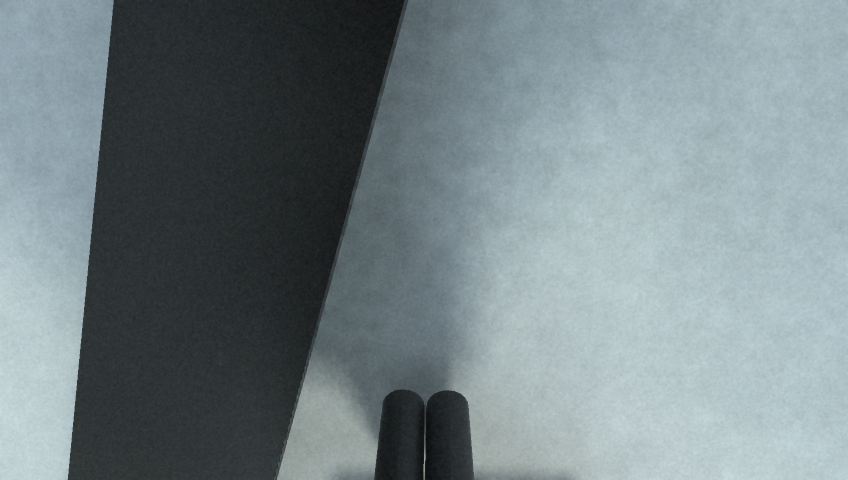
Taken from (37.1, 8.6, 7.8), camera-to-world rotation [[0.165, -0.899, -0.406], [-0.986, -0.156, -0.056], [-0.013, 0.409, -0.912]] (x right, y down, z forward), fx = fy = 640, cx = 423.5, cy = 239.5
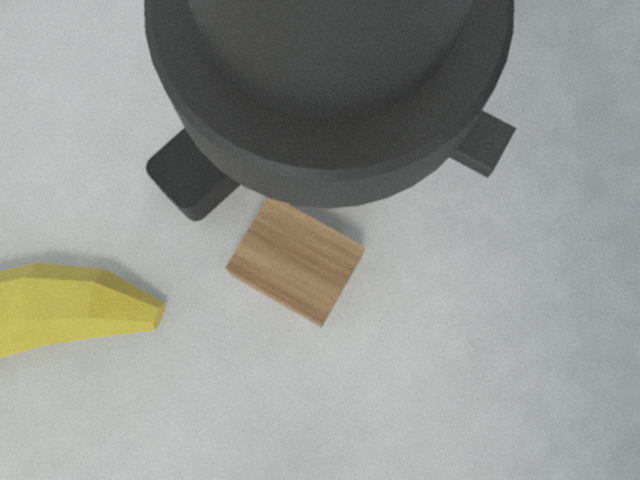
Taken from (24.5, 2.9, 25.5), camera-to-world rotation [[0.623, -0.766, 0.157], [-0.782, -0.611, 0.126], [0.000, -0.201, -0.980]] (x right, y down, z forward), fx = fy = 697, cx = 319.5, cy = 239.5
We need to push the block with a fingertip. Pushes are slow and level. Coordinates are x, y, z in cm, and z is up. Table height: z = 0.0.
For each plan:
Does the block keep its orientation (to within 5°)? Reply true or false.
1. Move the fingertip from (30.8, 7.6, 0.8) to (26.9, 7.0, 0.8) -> false
